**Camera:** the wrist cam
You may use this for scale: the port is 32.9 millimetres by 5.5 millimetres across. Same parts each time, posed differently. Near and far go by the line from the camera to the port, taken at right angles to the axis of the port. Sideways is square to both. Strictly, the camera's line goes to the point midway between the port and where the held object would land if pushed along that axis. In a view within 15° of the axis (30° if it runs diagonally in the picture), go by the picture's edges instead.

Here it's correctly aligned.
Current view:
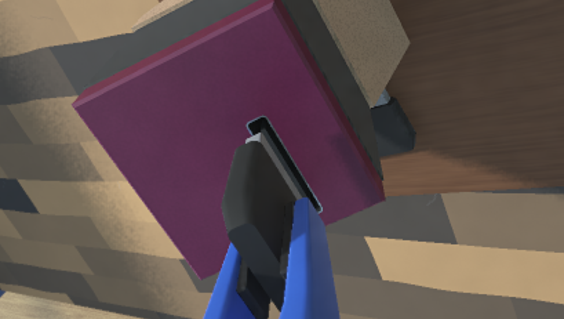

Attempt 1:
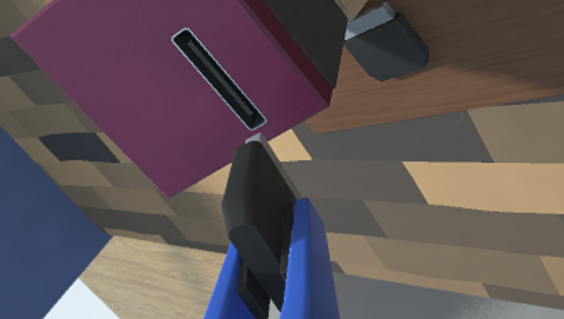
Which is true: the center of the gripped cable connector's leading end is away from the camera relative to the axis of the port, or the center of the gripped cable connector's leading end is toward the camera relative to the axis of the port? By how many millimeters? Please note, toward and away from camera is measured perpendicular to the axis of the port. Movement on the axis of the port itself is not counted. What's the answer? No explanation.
14.1 mm away

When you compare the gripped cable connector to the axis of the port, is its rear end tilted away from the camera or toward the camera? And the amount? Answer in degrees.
8° toward

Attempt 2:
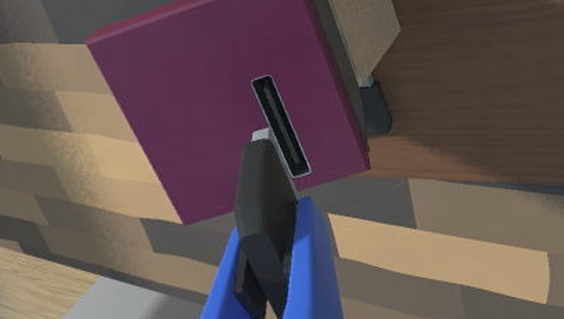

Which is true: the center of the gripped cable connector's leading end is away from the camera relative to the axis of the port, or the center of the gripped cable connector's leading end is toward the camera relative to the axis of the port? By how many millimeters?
4.4 mm away

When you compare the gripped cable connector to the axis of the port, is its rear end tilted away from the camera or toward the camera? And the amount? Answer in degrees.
4° away

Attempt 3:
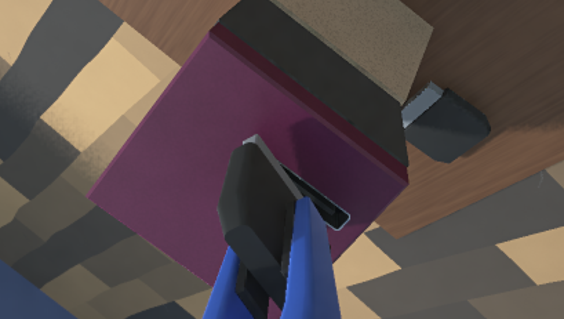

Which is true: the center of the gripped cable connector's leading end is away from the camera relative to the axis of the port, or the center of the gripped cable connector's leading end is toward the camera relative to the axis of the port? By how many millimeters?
1.1 mm toward

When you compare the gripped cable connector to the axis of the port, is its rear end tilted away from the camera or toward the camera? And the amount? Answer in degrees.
4° away

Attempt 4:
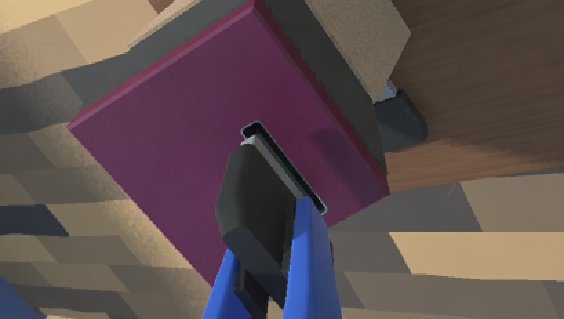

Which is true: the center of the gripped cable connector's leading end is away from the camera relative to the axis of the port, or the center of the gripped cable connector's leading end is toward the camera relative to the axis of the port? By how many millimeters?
0.0 mm

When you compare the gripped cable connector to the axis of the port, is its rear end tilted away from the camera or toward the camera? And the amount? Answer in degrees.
0°

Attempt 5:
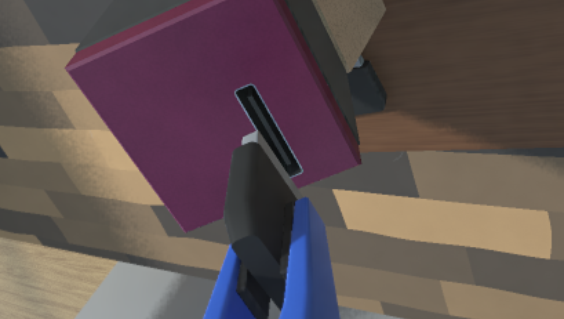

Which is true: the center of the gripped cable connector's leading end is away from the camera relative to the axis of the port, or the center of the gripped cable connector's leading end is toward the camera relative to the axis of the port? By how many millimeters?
0.8 mm away

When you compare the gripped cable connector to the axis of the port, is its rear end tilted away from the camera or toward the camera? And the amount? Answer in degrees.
0°

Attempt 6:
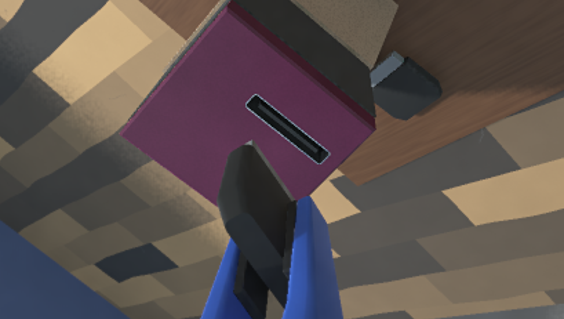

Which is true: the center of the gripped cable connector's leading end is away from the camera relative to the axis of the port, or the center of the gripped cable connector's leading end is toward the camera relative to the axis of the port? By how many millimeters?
5.3 mm toward

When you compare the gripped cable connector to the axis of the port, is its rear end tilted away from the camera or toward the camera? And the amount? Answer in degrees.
6° toward
